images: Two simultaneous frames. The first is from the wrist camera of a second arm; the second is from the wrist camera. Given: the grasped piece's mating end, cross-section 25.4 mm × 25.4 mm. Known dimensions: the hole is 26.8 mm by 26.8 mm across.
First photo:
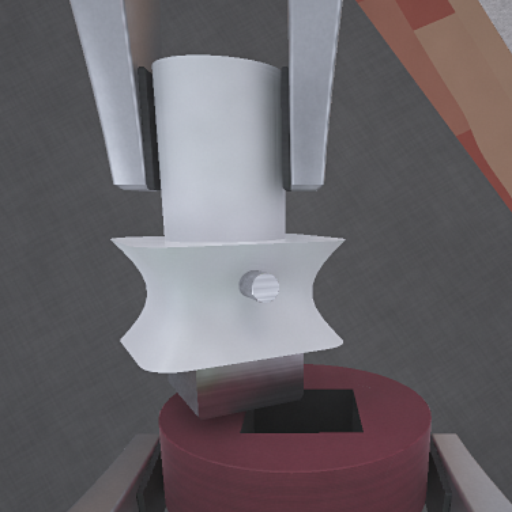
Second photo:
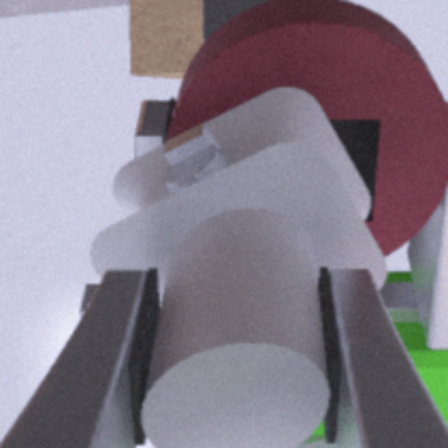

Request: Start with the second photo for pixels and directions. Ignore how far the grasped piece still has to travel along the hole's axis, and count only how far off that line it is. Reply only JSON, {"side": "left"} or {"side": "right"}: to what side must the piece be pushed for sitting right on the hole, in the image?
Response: {"side": "right"}
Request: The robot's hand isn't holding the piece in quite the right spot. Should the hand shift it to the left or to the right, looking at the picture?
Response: It should shift it to the right.
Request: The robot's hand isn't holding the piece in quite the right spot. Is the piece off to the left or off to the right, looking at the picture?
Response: It's off to the left.
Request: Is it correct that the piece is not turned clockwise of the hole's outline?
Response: Yes
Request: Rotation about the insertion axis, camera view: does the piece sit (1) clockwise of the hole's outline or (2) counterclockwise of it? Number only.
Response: 2
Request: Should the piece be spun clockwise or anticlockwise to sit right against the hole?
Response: clockwise
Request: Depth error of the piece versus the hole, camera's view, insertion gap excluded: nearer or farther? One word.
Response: nearer
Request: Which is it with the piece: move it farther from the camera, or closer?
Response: Move it farther from the camera, 4 mm.
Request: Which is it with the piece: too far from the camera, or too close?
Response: Too close to the camera, 4 mm.
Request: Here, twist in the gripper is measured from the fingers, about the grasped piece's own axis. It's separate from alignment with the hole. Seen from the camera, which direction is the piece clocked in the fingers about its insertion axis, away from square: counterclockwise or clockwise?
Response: counterclockwise
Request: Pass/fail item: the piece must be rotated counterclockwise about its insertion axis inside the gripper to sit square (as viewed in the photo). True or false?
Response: False
